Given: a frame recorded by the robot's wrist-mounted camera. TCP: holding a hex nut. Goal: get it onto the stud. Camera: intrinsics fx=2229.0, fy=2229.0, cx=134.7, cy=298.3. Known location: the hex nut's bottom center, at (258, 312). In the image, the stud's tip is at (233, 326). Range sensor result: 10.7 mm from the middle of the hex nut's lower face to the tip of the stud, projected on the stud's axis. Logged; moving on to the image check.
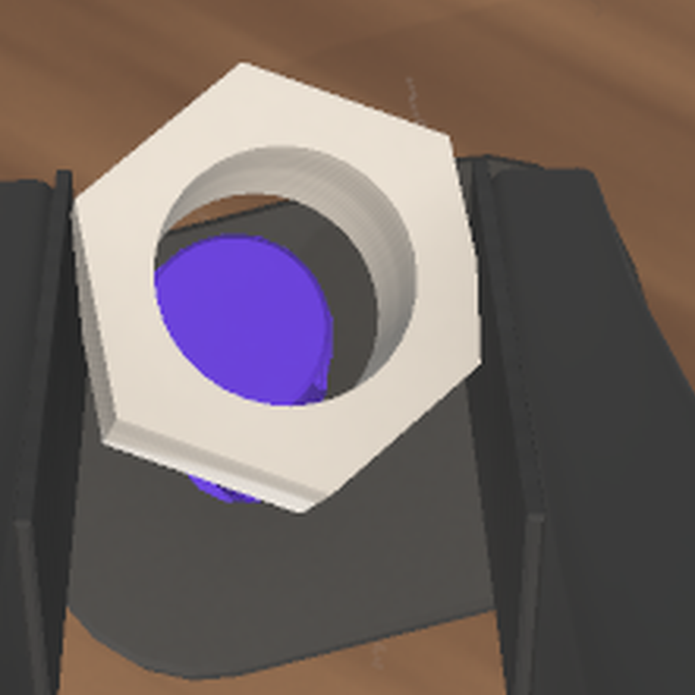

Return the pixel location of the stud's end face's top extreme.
(233, 233)
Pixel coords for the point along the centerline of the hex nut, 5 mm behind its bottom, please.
(273, 290)
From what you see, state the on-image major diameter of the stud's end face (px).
192
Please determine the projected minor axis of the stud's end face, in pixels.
187
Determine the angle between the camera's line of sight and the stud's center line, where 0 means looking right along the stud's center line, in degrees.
11
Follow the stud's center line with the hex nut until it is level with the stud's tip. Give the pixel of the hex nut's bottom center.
(260, 352)
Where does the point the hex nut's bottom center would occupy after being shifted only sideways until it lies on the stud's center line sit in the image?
(228, 283)
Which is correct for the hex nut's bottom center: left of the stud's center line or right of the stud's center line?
Right
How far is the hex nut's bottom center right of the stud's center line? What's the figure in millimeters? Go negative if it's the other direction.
+1.3
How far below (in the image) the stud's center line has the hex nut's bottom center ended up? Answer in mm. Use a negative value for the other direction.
+1.3
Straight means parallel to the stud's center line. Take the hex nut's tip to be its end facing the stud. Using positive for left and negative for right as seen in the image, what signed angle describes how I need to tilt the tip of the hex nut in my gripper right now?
-8°
